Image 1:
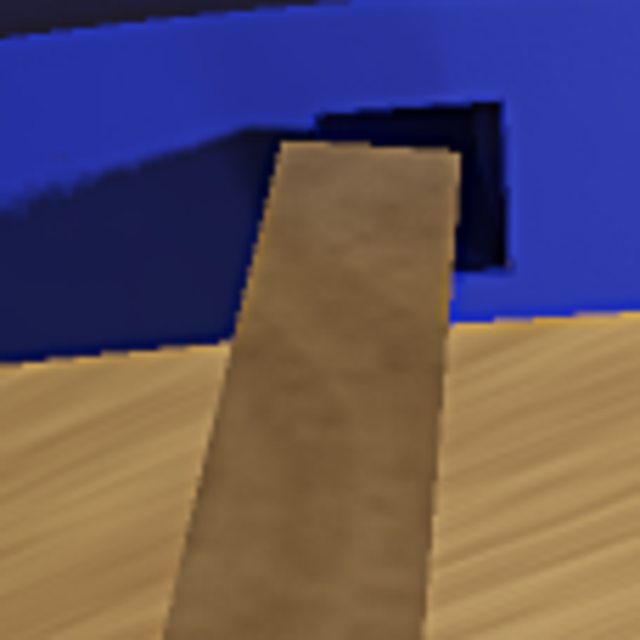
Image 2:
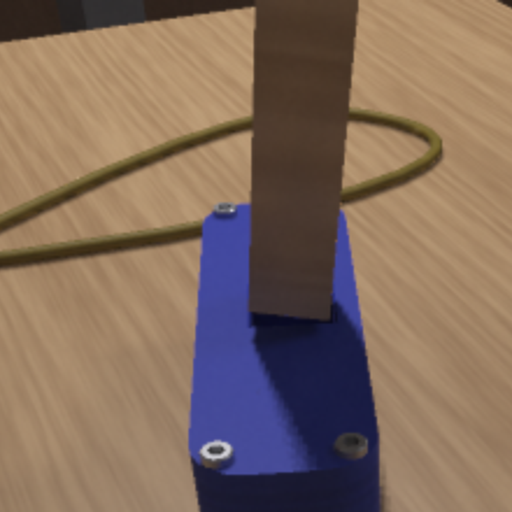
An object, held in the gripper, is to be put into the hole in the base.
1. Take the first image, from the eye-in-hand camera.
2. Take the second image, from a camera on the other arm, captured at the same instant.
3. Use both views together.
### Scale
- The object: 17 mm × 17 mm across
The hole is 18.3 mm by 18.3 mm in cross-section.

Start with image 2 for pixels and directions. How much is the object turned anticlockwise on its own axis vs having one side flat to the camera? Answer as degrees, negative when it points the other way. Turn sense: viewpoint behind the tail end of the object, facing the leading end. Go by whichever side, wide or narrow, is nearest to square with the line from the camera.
-3
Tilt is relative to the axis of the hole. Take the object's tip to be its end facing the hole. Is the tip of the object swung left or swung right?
It's swung left.
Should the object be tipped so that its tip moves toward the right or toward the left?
Its tip should move toward the right.
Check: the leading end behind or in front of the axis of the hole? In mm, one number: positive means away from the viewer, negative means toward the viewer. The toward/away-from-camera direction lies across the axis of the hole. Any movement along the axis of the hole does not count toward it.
-4.7
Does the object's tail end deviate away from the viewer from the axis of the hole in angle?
no
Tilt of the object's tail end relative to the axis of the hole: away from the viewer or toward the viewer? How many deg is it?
7° toward
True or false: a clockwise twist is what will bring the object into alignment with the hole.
False
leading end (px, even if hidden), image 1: (368, 220)
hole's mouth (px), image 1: (413, 195)
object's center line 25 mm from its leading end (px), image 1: (346, 365)
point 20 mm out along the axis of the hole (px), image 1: (427, 279)
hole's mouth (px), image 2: (291, 302)
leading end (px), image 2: (292, 293)
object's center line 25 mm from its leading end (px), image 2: (298, 188)
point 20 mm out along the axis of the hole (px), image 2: (284, 216)
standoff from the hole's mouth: 4.7 mm
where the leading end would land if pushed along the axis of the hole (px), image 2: (293, 313)
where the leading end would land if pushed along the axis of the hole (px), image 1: (366, 201)
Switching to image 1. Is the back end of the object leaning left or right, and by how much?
Left, 8°
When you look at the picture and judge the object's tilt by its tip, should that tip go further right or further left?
The tip should go further left.
